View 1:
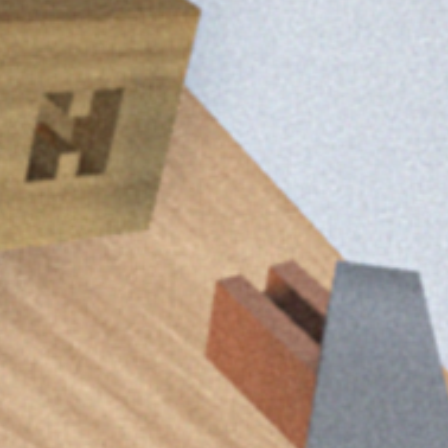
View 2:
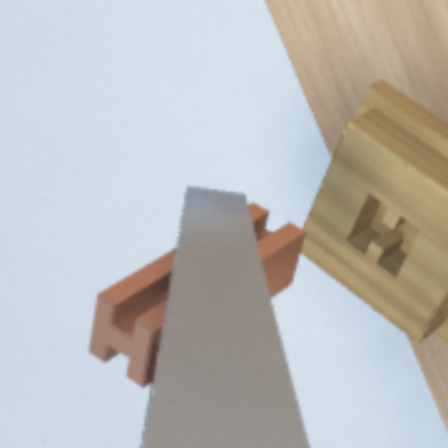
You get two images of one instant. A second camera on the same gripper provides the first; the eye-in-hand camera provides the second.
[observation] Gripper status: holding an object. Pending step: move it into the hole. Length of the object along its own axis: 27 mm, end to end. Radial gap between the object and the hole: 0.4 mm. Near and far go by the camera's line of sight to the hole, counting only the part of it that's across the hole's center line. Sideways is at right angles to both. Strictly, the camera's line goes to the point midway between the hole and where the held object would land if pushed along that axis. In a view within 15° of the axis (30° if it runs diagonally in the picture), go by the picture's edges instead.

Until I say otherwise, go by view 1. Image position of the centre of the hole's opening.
(74, 134)
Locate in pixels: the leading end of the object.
(246, 306)
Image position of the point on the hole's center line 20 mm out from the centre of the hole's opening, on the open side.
(216, 256)
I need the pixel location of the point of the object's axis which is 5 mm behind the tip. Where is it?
(283, 340)
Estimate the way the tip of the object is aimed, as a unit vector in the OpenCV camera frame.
[-0.60, -0.56, 0.57]
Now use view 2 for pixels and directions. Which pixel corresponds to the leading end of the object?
(273, 242)
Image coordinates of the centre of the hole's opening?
(382, 235)
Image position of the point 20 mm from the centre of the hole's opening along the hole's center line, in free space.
(290, 295)
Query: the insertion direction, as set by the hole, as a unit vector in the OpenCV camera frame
[0.63, -0.37, 0.68]
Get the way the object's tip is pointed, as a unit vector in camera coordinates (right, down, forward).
[0.60, -0.38, 0.71]
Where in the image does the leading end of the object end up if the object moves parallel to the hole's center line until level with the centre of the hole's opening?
(369, 185)
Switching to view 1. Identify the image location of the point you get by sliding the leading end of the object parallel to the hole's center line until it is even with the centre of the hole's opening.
(105, 184)
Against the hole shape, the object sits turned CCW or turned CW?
CCW
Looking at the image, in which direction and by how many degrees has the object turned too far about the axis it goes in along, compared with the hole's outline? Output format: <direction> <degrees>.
counterclockwise 8
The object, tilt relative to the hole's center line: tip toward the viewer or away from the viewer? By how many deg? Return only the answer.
1° away
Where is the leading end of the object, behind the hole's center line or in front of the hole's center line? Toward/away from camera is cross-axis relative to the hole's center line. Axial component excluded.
behind
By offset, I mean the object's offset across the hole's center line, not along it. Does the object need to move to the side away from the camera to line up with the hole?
No
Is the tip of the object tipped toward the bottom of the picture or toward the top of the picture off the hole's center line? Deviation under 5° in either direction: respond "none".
none
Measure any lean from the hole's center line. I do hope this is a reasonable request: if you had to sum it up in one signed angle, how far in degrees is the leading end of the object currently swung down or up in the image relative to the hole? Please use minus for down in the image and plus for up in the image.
+2°
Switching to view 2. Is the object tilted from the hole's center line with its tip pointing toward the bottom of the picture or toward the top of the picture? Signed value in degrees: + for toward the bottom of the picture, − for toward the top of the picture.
-2
